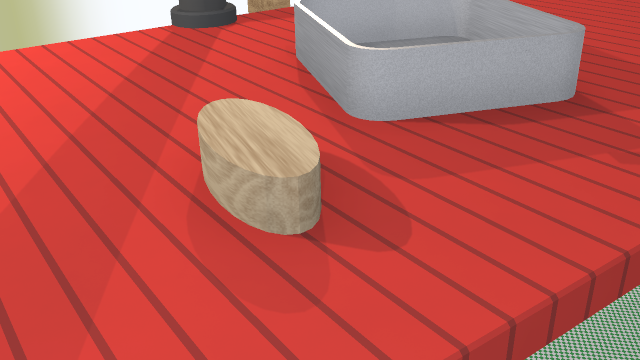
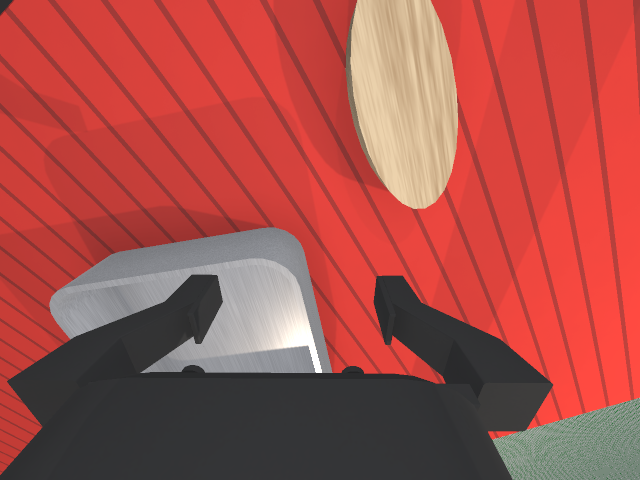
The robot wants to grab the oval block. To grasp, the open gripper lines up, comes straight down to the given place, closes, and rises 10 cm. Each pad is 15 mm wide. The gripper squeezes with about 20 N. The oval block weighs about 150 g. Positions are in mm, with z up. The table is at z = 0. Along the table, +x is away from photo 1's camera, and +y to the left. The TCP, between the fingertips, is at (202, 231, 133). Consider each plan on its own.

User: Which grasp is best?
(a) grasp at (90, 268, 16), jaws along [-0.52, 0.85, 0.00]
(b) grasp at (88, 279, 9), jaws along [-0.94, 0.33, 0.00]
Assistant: (a)
